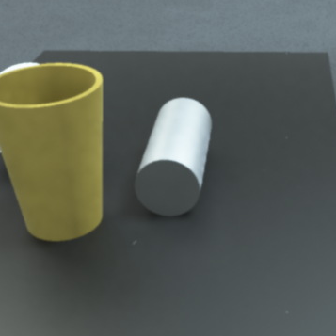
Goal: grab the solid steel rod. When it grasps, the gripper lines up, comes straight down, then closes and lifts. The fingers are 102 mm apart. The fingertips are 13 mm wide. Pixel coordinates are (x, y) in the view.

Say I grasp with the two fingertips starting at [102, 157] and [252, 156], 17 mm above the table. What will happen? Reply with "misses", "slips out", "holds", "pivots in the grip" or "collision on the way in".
holds
